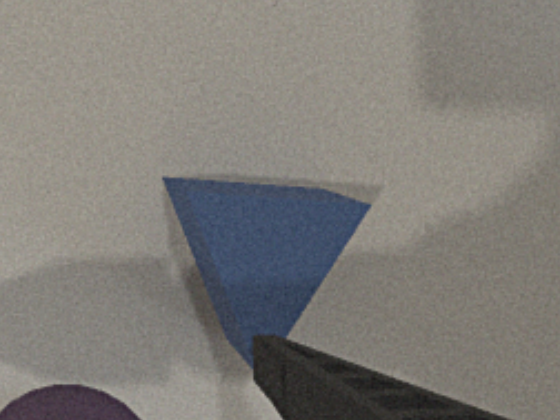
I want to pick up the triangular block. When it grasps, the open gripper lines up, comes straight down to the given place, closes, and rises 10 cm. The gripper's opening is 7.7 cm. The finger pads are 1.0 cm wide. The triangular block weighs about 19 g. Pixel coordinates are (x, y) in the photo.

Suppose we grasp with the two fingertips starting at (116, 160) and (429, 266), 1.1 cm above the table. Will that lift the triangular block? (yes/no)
yes
